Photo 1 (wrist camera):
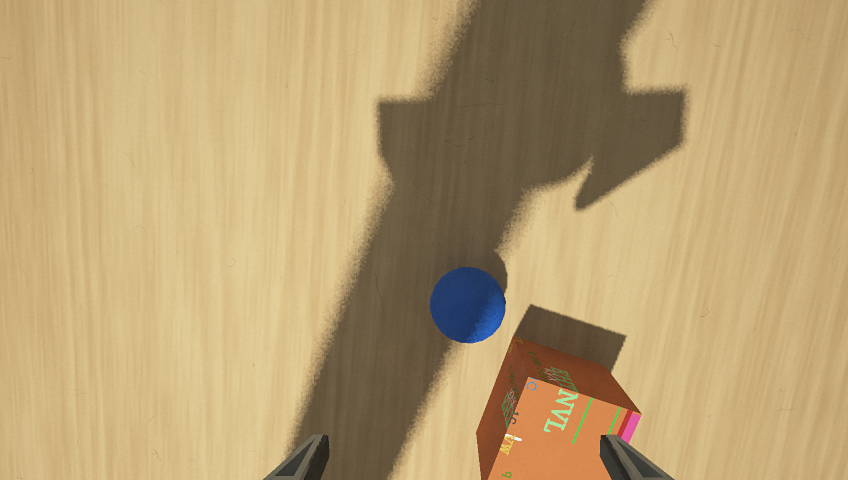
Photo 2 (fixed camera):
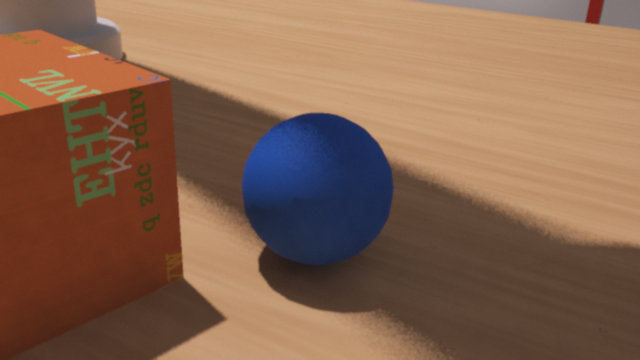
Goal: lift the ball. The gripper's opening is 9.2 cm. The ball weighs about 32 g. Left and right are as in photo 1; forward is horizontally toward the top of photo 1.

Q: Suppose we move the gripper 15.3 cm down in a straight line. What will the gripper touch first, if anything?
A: Nothing
